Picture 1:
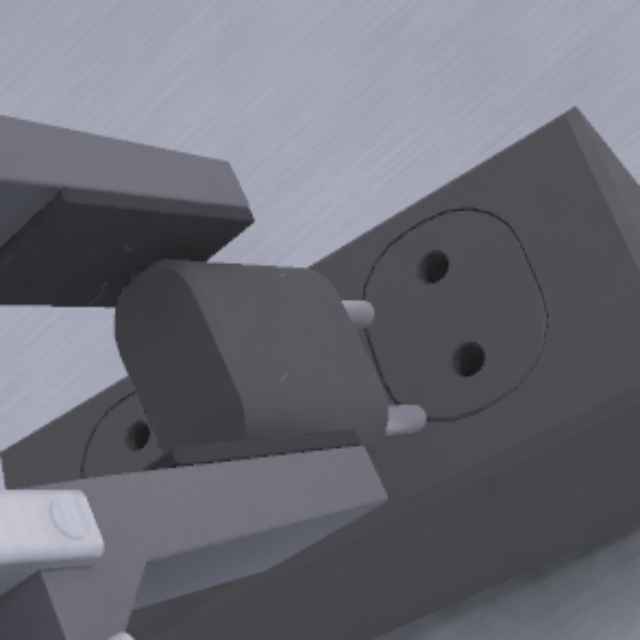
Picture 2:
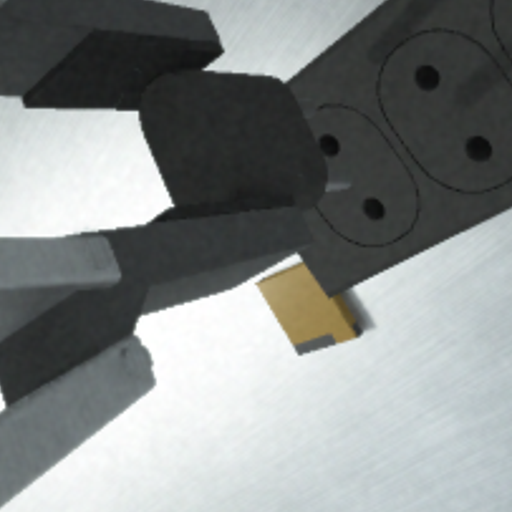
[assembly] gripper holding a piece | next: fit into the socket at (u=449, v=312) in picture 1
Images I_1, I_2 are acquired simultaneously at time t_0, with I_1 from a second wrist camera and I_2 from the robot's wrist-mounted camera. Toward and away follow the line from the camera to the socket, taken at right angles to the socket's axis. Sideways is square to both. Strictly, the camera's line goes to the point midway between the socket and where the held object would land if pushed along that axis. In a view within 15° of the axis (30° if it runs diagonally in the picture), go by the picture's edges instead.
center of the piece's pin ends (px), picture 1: [389, 365]
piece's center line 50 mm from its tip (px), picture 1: [184, 372]
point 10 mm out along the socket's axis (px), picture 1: [421, 290]
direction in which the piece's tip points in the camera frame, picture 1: [0.66, -0.04, 0.75]
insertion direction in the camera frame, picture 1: [0.60, 0.30, 0.74]
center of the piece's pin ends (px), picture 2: [327, 143]
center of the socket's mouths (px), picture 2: [351, 177]
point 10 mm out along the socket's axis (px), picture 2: [329, 193]
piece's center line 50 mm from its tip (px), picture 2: [187, 146]
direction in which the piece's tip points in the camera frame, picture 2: [0.66, -0.04, 0.75]
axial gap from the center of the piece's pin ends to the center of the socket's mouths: 11.0 mm
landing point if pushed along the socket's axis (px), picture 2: [351, 127]
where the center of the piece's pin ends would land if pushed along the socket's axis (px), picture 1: [421, 386]
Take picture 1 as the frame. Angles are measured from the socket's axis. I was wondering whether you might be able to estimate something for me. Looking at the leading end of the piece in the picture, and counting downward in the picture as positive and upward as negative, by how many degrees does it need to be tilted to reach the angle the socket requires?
+18°
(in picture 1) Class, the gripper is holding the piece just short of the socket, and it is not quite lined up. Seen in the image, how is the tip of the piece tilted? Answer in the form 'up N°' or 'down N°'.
up 18°
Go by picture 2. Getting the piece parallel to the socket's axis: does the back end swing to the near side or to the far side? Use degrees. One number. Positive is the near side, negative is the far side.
-12
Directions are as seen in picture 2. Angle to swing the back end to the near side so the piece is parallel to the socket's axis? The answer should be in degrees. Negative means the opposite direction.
-12
